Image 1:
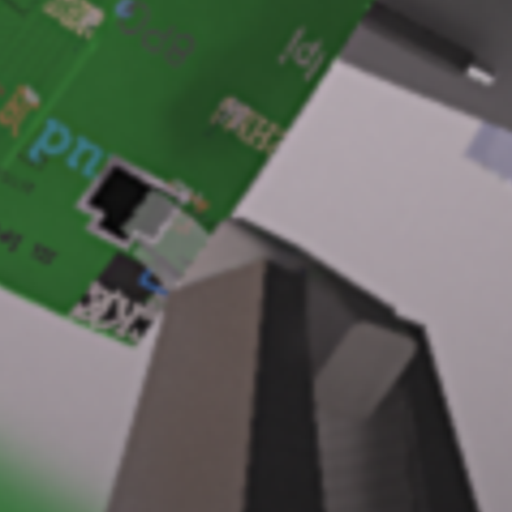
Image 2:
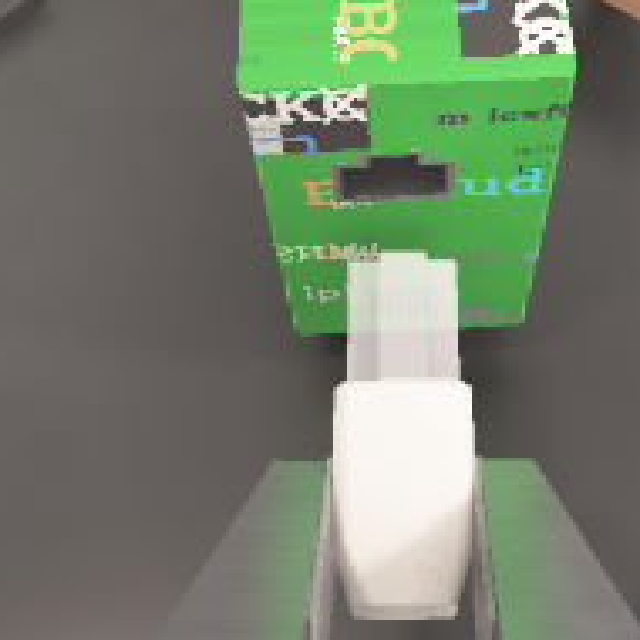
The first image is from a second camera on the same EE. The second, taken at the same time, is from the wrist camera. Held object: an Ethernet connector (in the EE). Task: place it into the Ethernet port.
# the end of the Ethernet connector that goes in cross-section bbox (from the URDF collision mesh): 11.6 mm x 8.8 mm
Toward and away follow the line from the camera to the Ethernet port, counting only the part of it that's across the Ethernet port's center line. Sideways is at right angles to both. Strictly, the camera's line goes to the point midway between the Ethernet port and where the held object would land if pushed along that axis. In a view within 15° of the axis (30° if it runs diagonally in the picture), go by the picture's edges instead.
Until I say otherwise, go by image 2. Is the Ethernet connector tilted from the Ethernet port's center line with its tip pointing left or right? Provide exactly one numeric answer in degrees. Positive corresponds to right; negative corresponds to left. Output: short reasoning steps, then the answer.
Tip at [403, 272]
30 mm back along its center line: [403, 538]
If it were straight, that would be at [416, 538]
The difference has a component of 12.6 px left
At about 9.93 px/mm, that's 12.6 / 9.93 = 1.3 mm
Its rear end leans asin(1.3 / 30) = 2° that way, so its tip points right
Final answer: 2
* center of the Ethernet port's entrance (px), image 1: [134, 202]
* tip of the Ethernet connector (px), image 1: [171, 225]
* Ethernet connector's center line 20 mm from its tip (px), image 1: [259, 297]
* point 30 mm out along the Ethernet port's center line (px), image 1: [246, 302]
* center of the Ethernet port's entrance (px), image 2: [393, 181]
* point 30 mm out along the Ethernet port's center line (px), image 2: [405, 433]
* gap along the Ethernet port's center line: 10.9 mm
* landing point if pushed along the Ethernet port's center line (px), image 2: [398, 186]
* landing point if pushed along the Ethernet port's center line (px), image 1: [136, 193]
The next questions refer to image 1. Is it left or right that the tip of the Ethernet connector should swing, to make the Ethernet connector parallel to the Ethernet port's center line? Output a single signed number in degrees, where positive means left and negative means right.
-1
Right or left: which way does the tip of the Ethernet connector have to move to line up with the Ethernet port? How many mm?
1.1 mm left
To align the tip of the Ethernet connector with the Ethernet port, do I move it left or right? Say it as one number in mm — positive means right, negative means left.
-1.1
